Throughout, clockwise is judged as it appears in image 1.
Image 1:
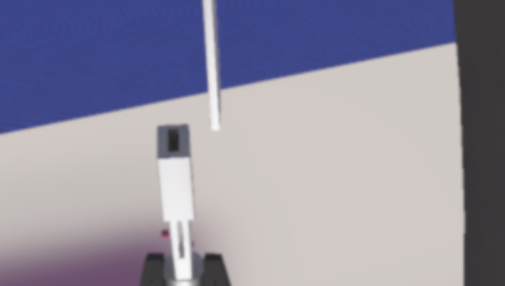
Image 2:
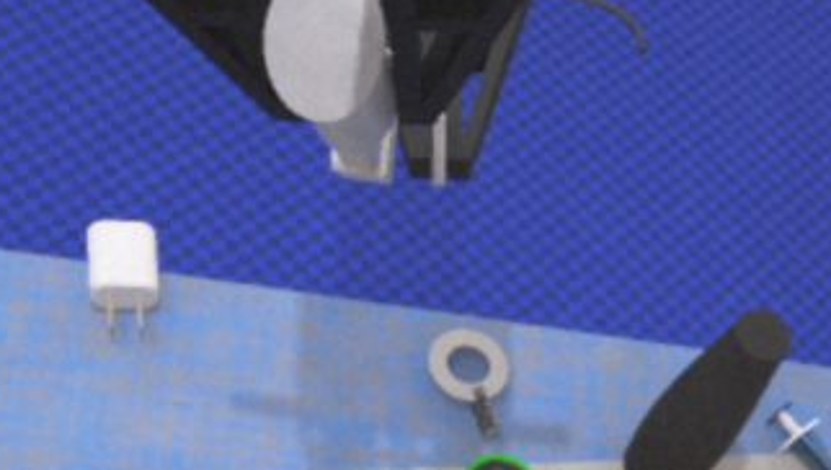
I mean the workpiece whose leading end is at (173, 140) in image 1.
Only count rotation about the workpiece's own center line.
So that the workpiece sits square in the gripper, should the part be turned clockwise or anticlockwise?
clockwise
